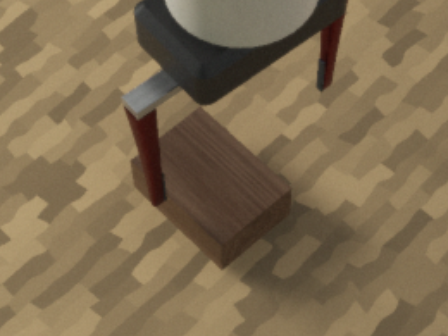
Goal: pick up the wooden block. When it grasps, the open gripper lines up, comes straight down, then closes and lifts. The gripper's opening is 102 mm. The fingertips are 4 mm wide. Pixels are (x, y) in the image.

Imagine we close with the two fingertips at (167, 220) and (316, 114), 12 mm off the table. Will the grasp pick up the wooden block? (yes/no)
yes
